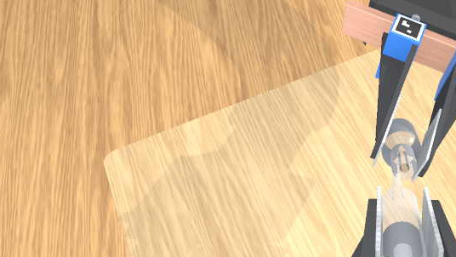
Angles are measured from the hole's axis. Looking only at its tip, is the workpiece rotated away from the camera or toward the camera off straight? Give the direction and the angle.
Toward the camera, 4°

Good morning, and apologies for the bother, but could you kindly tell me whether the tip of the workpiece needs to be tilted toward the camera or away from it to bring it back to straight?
Away

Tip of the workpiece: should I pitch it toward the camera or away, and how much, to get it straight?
Away, 4°

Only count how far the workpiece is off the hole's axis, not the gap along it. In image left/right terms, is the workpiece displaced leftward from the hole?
Yes
